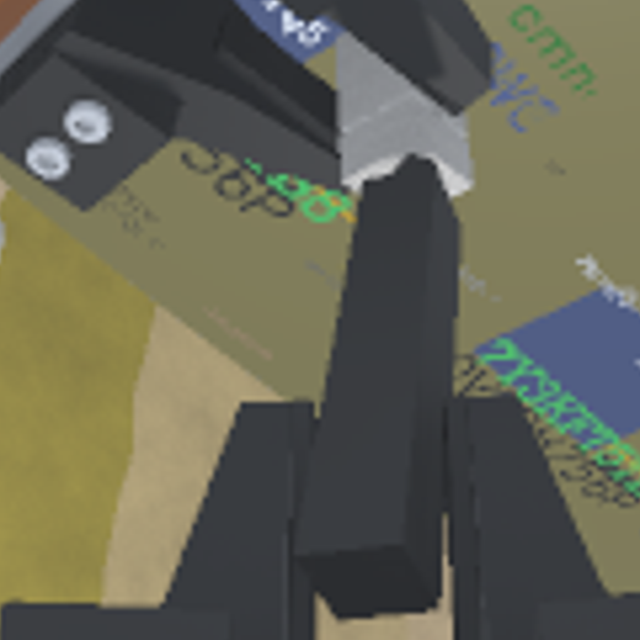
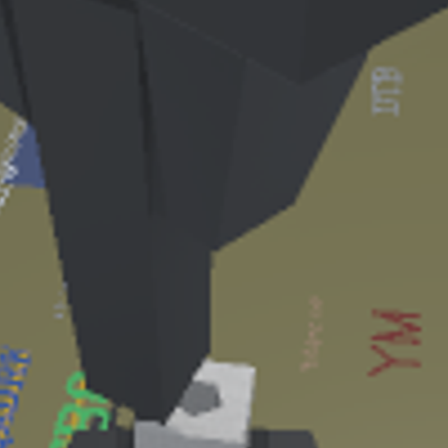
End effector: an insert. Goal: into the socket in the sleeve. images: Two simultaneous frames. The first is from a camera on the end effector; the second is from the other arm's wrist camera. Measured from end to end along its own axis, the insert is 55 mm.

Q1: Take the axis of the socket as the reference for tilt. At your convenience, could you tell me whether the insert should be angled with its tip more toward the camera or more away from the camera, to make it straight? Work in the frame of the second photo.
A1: Toward

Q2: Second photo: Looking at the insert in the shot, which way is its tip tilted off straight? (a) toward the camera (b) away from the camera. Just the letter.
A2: b

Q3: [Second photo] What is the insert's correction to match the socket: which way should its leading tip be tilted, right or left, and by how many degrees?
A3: Left, 3 degrees

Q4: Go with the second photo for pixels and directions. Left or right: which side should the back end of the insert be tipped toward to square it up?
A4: Right

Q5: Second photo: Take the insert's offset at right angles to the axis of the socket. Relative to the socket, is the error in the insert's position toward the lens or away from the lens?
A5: Toward the lens

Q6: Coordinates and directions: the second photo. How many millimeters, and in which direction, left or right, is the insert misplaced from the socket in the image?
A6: 4 mm, left
